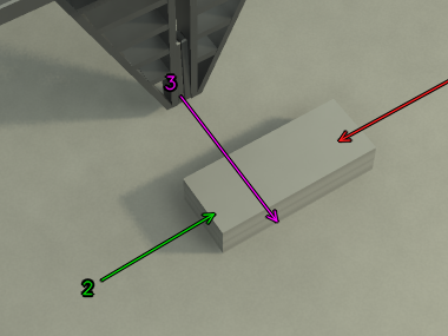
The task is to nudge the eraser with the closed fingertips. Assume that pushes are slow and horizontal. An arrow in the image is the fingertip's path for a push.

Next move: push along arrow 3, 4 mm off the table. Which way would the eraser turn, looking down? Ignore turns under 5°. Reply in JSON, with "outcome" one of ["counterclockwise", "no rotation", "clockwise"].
{"outcome": "counterclockwise"}

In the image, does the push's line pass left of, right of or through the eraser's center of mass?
Left of it

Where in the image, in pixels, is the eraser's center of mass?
(279, 173)

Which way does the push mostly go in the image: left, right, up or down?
down
